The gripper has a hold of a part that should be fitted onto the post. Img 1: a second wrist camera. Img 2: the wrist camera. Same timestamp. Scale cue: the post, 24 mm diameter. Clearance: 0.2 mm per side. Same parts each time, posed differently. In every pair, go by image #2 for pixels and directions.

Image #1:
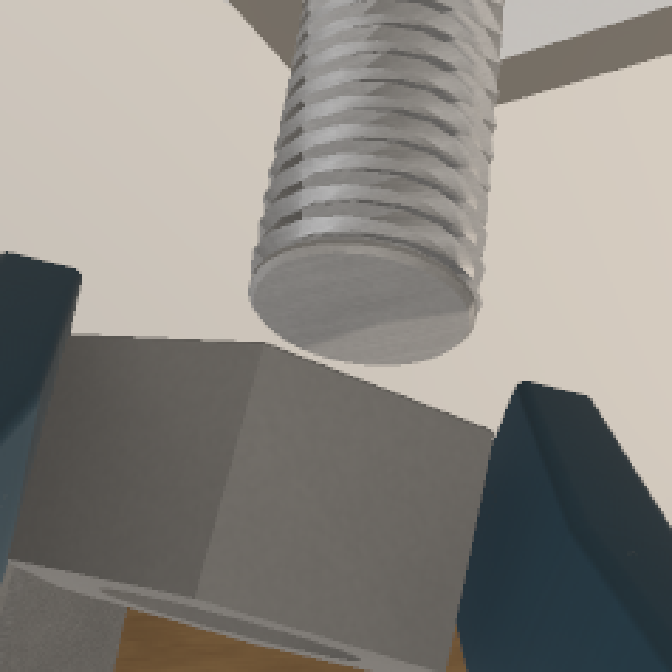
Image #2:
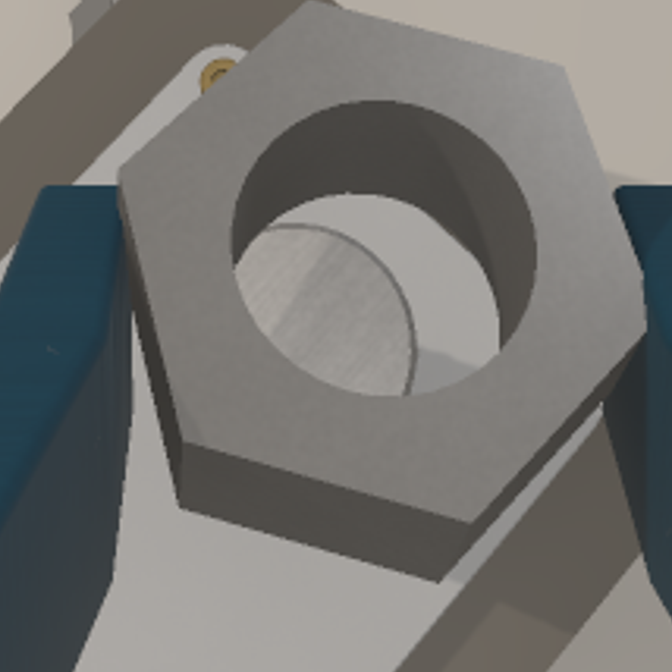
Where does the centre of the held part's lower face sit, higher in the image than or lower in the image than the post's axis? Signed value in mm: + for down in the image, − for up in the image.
-0.7
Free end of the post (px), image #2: x=294, y=346

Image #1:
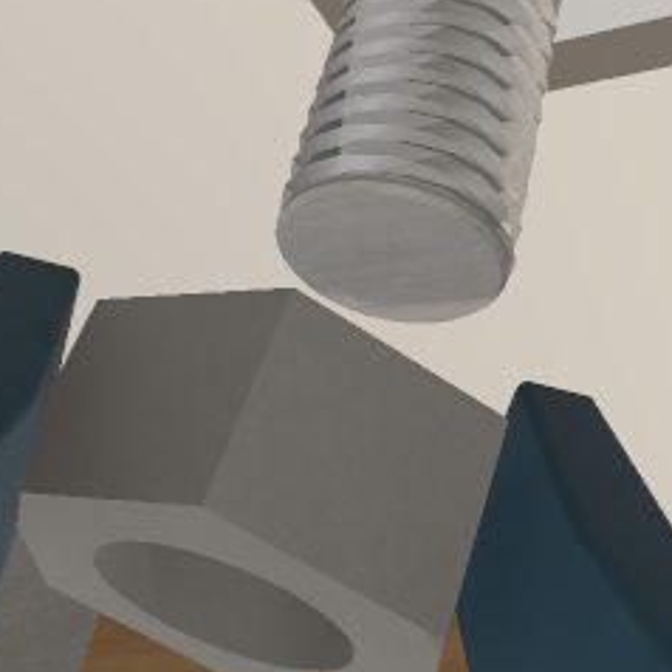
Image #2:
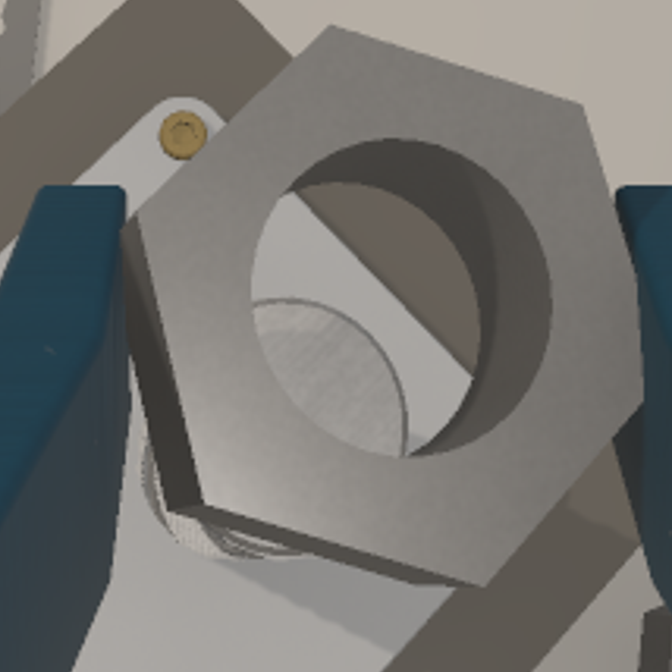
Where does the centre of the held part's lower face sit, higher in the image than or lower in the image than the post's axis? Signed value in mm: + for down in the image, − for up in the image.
-7.6
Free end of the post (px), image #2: x=287, y=423

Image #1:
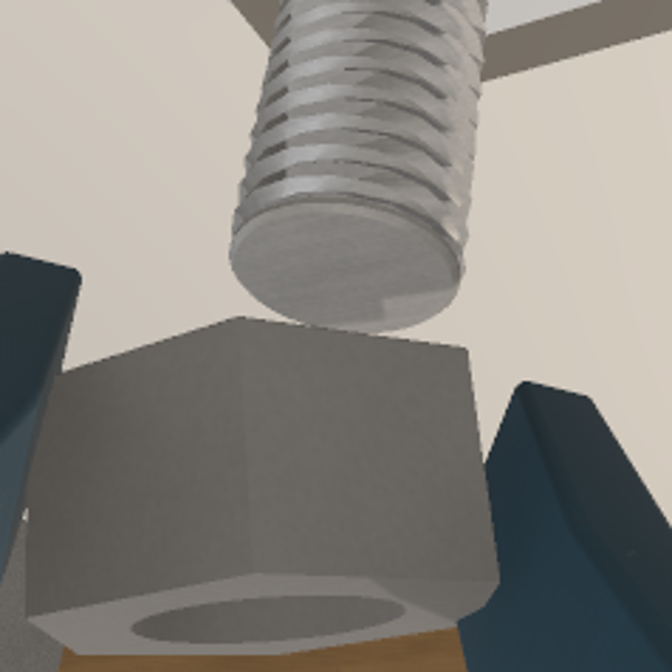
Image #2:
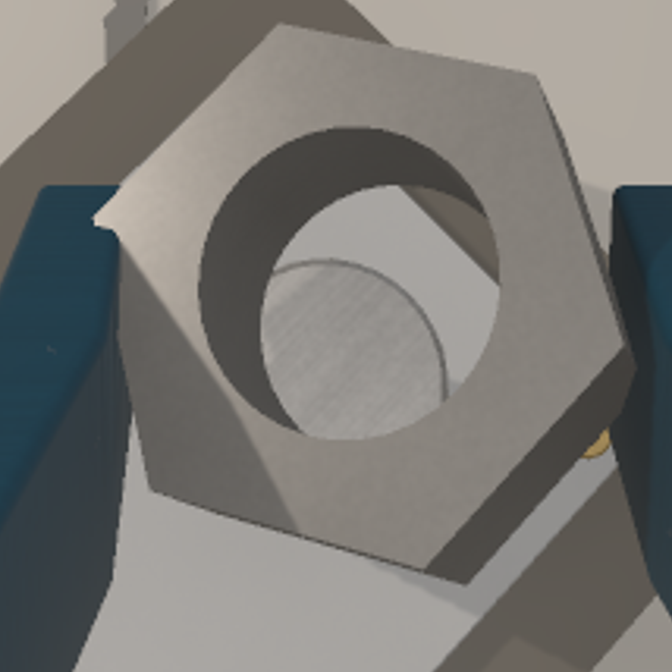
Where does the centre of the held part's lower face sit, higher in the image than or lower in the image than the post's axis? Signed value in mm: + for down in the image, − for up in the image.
-4.1
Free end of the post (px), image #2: x=326, y=383
